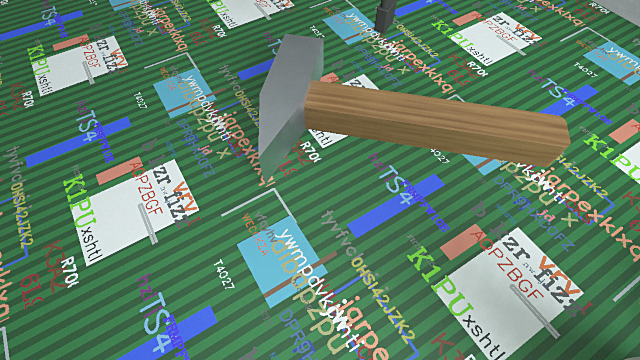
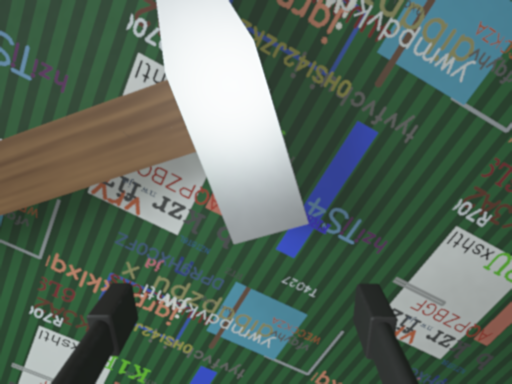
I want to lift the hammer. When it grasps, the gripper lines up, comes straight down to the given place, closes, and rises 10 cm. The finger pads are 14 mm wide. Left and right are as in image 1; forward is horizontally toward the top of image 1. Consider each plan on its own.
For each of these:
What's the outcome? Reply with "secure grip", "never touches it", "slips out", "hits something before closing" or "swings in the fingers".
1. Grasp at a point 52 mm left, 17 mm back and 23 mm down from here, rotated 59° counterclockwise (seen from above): slips out
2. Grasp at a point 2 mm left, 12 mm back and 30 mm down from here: slips out
